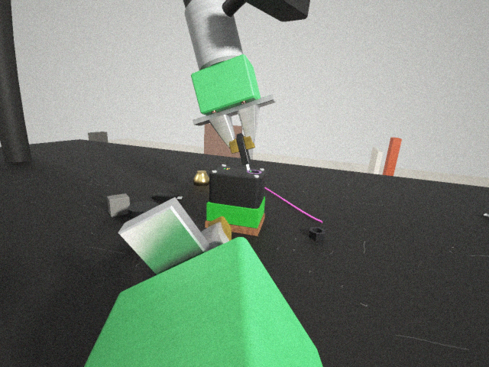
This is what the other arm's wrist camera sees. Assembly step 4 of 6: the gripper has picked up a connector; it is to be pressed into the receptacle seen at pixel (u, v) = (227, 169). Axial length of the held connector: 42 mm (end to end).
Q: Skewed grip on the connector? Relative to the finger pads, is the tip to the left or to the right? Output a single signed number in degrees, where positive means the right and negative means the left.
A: 0
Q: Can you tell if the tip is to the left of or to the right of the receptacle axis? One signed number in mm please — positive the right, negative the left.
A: 23.9
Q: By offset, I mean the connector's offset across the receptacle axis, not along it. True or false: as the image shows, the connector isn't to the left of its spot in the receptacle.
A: True
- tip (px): (248, 170)
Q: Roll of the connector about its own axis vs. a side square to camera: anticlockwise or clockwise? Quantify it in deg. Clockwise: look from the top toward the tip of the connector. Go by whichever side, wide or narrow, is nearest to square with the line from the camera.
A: Can't tell exactly from this view: somewhere between 48° clockwise and 17° anticlockwise. A closer look or another angle would help.
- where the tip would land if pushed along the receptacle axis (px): (248, 170)
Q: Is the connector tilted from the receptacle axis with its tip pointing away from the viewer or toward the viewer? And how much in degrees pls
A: Unclear from this view: probably between 23° toward and 5° away. I'd look again from closer, or from another side.
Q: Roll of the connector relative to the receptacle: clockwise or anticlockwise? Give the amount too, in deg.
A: Can't tell exactly from this view: somewhere between 30° clockwise and 35° anticlockwise. A closer look or another angle would help.
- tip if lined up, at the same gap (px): (227, 168)
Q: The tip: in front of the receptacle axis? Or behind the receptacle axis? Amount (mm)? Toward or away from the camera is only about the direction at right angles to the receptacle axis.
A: Unclear from this view: somewhere between 11.0 mm in front and 9.0 mm behind. A closer look or another angle would help.
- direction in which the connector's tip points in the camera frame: [0.25, 0.96, 0.09]
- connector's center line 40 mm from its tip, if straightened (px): (250, 134)
